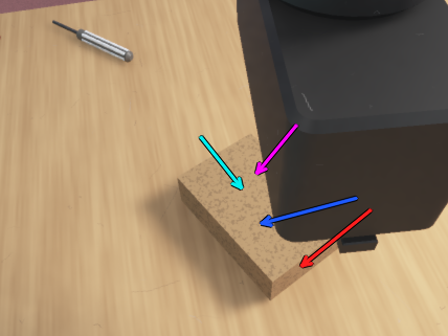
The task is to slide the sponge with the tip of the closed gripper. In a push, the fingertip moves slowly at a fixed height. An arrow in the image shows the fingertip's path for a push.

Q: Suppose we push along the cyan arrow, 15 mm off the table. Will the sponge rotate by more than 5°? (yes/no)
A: no
